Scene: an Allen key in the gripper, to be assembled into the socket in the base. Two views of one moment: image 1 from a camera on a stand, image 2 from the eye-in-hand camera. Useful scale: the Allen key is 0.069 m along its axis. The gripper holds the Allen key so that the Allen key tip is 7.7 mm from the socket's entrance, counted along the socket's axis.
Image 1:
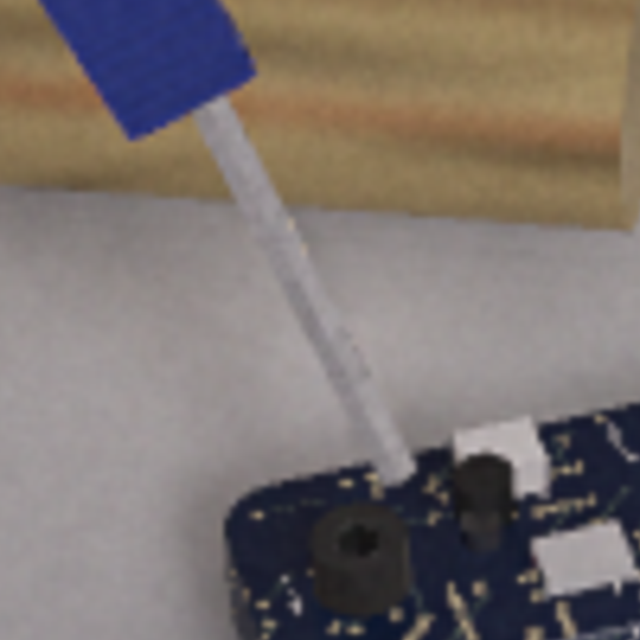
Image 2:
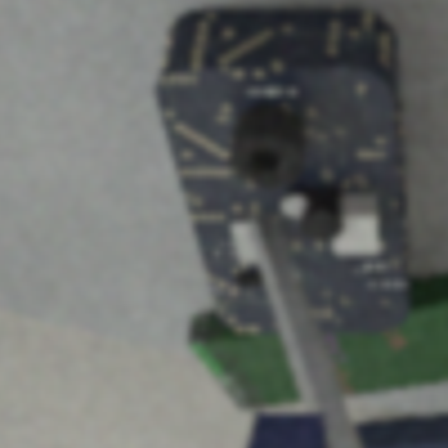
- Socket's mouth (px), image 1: (359, 537)
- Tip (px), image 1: (399, 474)
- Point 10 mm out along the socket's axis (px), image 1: (354, 465)
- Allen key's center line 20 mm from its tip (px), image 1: (319, 319)
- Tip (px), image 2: (263, 225)
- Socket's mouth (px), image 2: (266, 162)
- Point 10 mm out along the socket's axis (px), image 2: (259, 216)
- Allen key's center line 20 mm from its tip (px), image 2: (289, 302)
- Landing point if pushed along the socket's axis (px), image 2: (268, 185)
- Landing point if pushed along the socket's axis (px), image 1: (403, 529)
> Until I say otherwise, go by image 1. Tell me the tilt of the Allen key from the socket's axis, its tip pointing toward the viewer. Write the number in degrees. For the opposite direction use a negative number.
+14
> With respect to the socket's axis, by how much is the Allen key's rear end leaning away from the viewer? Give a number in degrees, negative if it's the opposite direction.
+14
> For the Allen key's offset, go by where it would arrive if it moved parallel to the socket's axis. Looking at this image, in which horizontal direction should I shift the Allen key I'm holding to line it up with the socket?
To the left.
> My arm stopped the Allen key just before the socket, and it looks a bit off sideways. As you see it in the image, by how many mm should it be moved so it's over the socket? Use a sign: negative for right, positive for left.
+5 mm
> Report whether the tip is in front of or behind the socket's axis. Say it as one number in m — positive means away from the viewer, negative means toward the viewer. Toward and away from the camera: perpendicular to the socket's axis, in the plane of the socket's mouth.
+0.001
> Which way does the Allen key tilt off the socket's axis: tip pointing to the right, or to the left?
Right
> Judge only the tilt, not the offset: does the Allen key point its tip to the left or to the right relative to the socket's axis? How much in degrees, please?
Right, 21°
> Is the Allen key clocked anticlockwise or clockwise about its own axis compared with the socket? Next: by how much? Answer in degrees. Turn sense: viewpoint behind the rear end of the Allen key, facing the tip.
Hard to tell from this view: probably between 10° clockwise and 25° anticlockwise. A closer look or another angle would help.
